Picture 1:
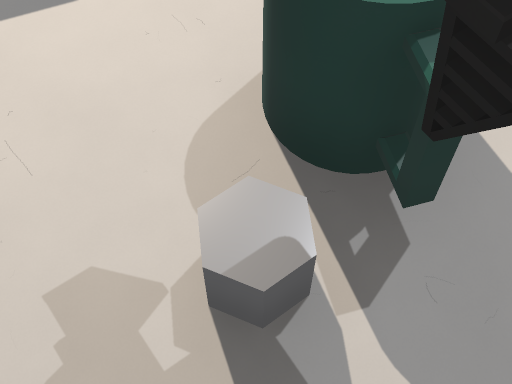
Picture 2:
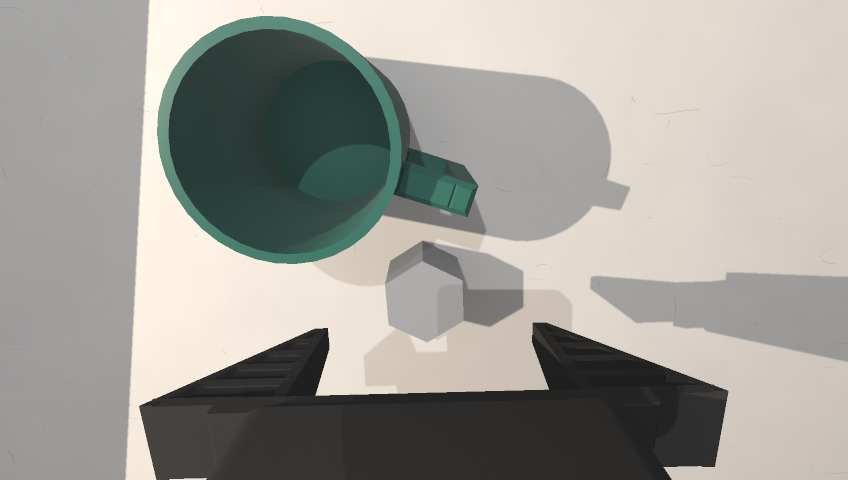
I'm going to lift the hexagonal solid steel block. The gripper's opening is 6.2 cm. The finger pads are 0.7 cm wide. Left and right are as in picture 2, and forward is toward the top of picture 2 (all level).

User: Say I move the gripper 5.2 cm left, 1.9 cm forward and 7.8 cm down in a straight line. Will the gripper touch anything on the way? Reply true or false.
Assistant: true
